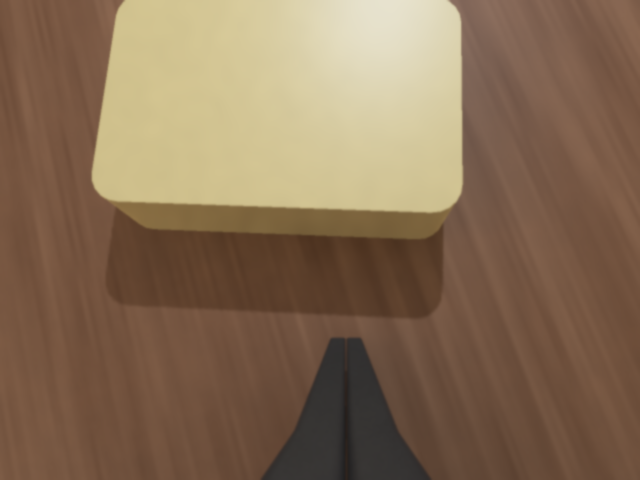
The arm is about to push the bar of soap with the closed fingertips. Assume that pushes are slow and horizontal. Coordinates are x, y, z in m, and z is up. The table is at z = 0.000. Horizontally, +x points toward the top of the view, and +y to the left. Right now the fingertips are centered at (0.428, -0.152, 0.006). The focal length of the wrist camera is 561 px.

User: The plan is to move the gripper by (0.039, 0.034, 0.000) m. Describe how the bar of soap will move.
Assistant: It slides, and turns clockwise by about 15° (seen from above).
